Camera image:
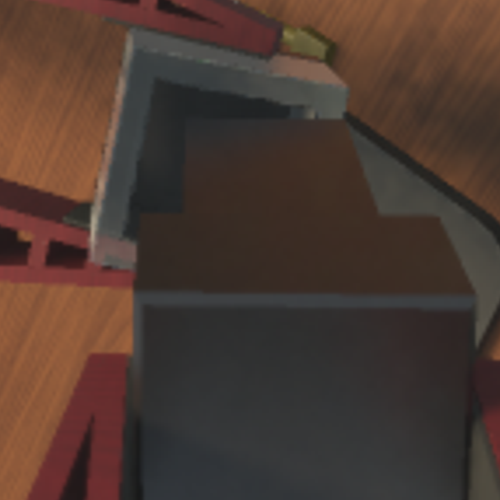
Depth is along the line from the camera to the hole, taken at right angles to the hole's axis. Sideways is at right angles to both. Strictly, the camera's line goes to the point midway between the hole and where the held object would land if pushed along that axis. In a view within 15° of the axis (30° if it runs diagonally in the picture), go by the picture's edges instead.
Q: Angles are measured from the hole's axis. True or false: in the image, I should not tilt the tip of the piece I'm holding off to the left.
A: False
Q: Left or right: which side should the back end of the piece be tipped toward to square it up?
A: Right
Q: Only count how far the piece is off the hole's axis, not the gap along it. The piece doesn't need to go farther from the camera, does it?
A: No, it doesn't.
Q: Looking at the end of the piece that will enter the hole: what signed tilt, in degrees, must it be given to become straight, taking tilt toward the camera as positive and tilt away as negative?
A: -5°
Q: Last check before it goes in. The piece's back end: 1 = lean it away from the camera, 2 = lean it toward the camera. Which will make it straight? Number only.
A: 2
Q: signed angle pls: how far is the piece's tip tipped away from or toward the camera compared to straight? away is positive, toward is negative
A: -5°
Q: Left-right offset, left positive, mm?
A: -6 mm
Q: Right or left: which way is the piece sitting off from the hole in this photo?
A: right
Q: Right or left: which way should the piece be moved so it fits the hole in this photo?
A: left
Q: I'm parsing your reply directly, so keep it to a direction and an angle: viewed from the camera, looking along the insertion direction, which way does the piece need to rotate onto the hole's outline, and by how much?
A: clockwise 12°
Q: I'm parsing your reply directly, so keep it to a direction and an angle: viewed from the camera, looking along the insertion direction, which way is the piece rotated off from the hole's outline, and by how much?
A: counterclockwise 12°
